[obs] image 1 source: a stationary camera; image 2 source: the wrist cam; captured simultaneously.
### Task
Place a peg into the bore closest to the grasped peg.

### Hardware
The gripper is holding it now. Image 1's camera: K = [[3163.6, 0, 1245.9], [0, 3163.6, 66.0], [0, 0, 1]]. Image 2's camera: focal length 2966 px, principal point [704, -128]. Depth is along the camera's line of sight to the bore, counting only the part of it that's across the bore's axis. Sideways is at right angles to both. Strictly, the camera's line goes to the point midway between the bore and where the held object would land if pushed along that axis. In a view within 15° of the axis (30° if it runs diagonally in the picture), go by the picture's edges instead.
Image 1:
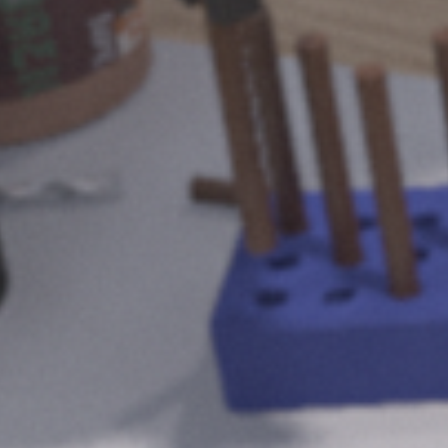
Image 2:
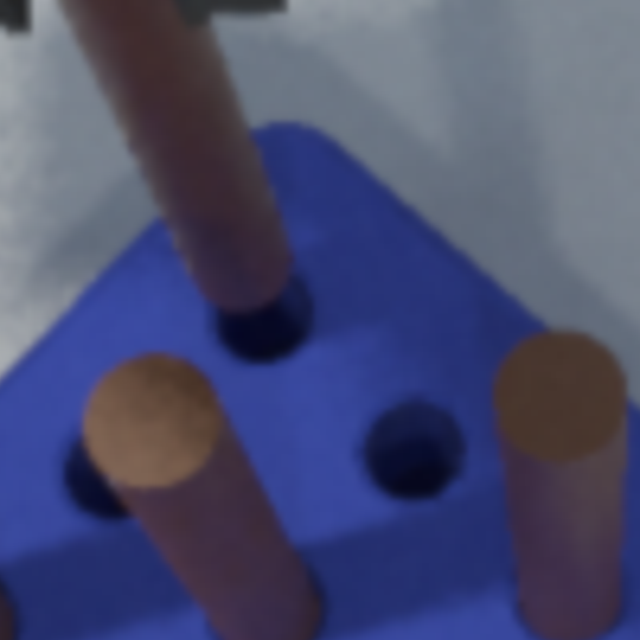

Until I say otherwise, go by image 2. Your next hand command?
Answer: It's lined up and straight, so slide it straight in.
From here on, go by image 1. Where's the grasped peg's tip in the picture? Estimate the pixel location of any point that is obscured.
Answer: [261, 245]
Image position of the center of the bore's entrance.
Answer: [271, 297]
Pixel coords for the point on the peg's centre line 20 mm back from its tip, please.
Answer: [246, 157]
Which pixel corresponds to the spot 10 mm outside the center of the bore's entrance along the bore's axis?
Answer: [263, 254]
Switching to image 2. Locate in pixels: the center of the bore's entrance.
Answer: [263, 313]
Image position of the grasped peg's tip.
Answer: [240, 259]
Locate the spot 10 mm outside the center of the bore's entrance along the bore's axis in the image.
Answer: [246, 269]
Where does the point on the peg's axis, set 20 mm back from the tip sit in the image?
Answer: [198, 157]
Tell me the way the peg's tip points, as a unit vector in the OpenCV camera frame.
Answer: [-0.03, 0.39, 0.92]
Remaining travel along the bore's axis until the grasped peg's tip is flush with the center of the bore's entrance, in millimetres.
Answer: 12 mm
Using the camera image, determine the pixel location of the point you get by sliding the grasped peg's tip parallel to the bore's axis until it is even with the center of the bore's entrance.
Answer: [262, 313]
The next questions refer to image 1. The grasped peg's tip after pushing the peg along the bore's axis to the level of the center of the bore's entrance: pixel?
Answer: [271, 297]
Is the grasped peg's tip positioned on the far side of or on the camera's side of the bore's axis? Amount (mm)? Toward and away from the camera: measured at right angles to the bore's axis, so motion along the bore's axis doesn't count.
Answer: 0 mm
